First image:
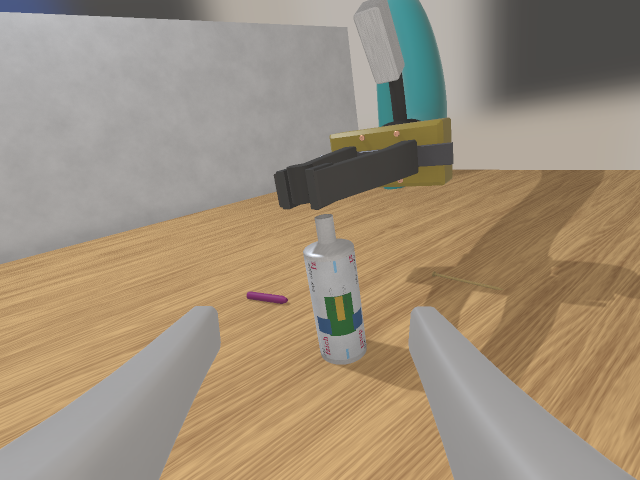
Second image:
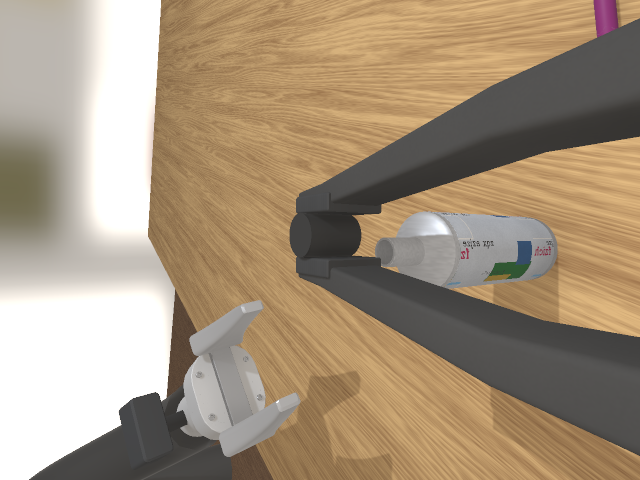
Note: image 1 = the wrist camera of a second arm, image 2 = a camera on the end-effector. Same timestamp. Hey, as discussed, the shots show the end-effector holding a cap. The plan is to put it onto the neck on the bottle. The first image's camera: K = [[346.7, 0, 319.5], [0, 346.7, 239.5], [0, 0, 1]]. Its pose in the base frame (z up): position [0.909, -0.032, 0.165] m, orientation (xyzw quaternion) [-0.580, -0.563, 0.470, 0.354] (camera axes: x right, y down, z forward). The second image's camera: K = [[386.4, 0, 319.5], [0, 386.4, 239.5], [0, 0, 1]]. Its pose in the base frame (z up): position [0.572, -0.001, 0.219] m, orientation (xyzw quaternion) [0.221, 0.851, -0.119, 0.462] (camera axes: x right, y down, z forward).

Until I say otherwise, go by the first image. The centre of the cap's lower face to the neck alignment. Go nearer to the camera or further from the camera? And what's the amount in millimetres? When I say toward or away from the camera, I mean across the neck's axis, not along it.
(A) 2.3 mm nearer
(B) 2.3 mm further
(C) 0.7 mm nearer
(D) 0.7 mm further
B
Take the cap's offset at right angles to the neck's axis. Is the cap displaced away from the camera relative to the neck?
No
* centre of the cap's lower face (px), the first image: (305, 201)
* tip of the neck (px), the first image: (323, 216)
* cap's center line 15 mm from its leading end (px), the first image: (301, 178)
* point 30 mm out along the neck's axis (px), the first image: (316, 172)
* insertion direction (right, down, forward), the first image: [0.15, 0.94, 0.31]
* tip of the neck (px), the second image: (384, 252)
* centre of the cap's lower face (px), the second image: (348, 235)
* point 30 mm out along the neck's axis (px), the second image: (325, 253)
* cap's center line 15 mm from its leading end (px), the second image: (319, 235)
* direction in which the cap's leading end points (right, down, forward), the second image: [0.84, 0.00, 0.54]
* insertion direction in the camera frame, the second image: [0.84, 0.00, 0.55]
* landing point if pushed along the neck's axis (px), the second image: (371, 235)
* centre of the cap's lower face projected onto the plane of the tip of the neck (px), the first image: (308, 219)
